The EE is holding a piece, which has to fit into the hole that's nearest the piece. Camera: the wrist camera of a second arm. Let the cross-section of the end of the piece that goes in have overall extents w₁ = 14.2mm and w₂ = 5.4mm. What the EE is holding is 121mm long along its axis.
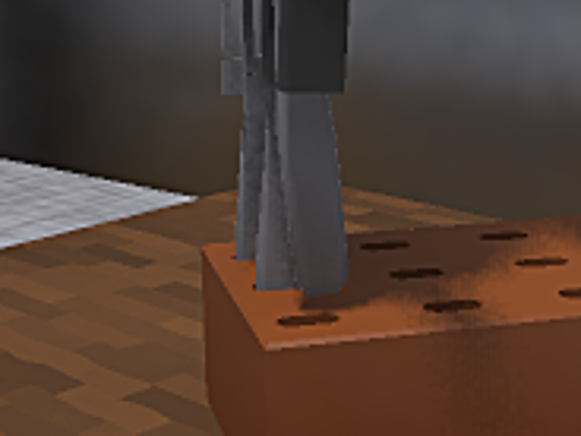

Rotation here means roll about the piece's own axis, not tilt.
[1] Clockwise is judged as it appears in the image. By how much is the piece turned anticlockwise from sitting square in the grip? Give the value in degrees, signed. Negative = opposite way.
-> -12
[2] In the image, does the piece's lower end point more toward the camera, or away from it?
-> away
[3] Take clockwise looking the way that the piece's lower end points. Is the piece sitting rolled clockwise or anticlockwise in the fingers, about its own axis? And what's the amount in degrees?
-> clockwise, 12°
